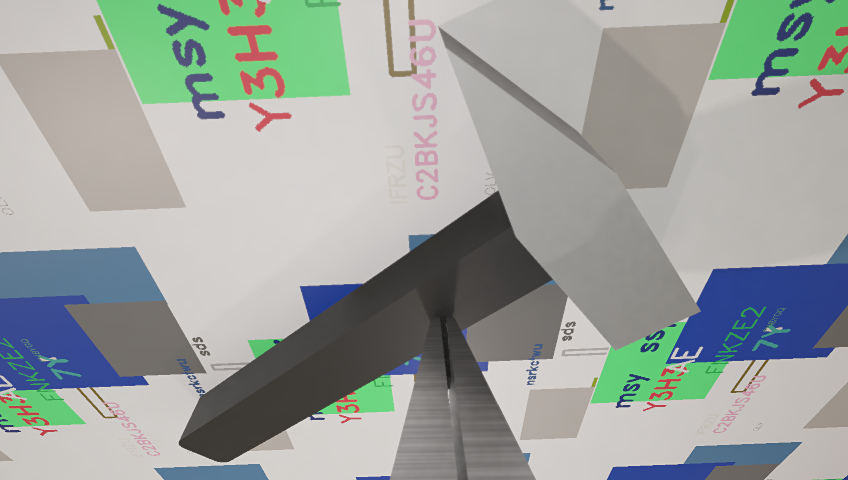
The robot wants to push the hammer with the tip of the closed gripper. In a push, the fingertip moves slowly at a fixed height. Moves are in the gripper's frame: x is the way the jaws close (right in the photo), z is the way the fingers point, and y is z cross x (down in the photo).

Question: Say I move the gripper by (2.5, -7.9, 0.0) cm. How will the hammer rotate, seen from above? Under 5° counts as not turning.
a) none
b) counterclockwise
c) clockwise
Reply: c

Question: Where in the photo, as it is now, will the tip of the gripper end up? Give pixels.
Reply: (569, 79)

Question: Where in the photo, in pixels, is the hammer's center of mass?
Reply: (548, 237)

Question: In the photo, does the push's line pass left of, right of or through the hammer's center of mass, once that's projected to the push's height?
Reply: Left of it

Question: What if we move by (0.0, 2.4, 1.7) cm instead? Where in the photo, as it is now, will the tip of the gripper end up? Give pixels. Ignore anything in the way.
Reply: (437, 331)

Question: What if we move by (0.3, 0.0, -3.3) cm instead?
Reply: (461, 413)
